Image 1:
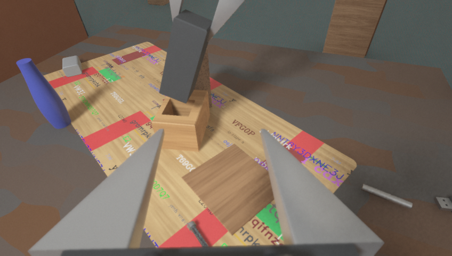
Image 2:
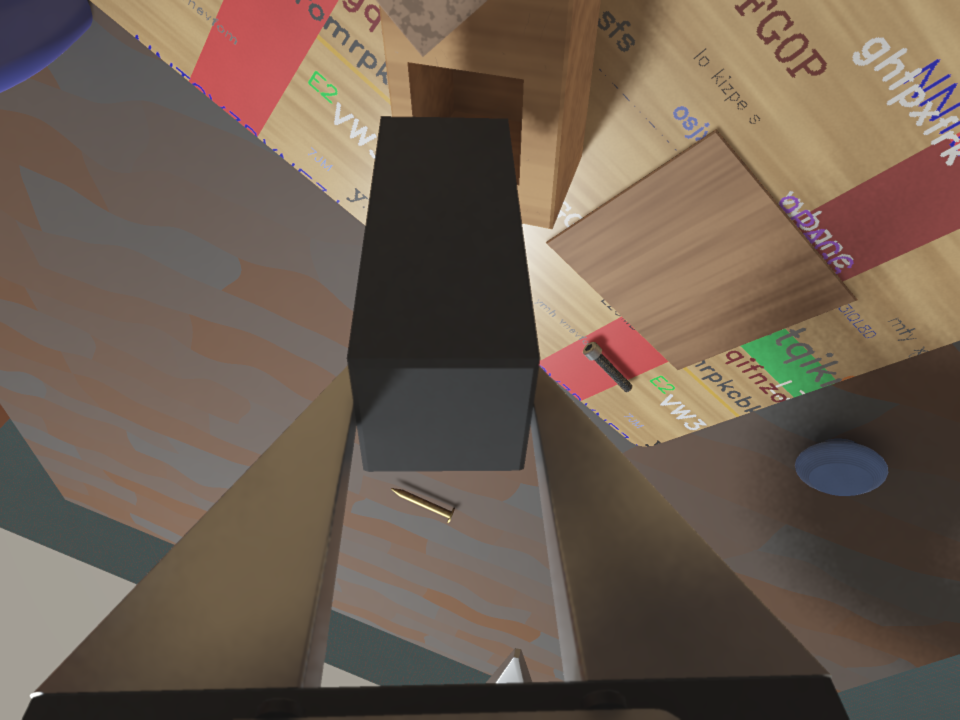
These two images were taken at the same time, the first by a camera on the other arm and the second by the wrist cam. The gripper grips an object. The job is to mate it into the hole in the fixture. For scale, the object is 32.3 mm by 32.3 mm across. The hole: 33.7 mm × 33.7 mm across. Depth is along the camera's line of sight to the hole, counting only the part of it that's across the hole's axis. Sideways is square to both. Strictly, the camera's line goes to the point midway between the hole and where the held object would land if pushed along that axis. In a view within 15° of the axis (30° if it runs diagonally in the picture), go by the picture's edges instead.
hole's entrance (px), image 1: [178, 106]
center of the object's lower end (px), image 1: [177, 92]
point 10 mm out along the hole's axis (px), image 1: [177, 100]
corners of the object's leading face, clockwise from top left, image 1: [169, 81], [192, 90], [185, 103], [160, 93]
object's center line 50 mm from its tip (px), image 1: [186, 54]
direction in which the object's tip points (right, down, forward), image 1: [-0.33, 0.70, 0.63]
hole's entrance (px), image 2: [466, 126]
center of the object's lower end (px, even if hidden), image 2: [444, 171]
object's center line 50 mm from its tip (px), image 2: [444, 291]
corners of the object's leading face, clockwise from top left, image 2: [386, 118], [502, 120], [496, 218], [392, 217]
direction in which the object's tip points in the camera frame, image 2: [-0.04, -0.72, 0.69]
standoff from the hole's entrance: 0.0225 m
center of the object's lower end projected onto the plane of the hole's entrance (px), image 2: [470, 129]
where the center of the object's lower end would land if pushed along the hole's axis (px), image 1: [180, 107]
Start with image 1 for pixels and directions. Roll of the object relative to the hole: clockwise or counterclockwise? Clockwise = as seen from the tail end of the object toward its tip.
clockwise
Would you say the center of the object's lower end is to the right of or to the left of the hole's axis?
right
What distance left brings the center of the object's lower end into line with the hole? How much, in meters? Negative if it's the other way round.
0.0012
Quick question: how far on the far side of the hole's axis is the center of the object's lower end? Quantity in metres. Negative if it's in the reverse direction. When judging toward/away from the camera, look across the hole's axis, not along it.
-0.0010
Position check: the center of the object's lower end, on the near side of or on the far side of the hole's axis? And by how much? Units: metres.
near side, 0.0010 m
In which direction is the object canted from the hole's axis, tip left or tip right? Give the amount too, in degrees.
left, 19.8°
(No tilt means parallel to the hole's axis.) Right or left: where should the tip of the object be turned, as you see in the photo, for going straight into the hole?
right
